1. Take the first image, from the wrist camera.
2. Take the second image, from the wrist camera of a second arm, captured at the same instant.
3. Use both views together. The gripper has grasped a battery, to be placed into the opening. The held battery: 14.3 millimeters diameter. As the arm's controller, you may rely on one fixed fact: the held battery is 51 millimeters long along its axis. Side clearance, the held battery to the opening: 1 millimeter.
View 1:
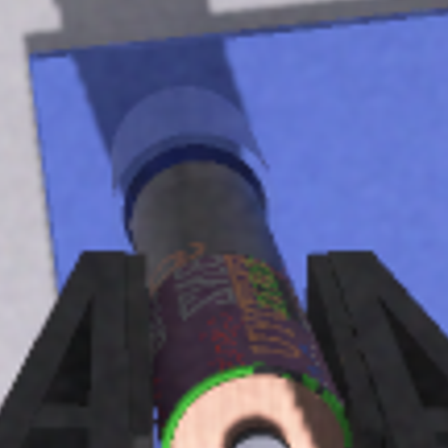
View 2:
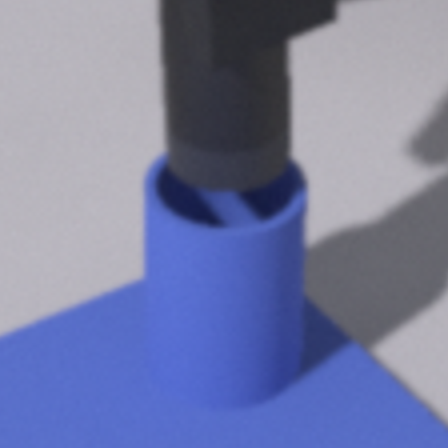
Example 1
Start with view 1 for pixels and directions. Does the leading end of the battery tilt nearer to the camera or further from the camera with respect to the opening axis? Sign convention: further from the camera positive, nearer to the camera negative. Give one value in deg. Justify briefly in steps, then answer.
Leading end at (196, 221)
30 mm back along its center line: (227, 339)
If it were straight, that would be at (216, 321)
The difference has a component of 19.4 px further from the camera
At about 10.65 px/mm, that's 19.4 / 10.65 = 1.8 mm
Its tail end leans asin(1.8 / 30) = 3° that way, so its leading end points nearer to the camera
Final answer: -3

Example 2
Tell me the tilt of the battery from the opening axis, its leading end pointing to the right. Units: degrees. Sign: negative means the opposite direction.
-1

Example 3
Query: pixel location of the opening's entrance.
(195, 214)

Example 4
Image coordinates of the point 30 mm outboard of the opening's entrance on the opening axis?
(214, 308)

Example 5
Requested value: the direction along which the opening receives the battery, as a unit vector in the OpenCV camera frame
[0.04, -0.20, 0.98]

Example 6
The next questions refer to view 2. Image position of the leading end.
(228, 154)

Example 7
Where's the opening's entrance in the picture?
(225, 184)

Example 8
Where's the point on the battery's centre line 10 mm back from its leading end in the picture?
(226, 84)

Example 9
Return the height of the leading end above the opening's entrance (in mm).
4.1

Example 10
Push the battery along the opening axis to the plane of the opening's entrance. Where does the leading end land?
(227, 183)

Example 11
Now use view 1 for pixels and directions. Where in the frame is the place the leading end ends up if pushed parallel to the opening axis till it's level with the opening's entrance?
(194, 211)

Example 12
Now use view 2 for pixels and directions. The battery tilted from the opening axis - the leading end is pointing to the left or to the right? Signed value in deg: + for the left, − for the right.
-2
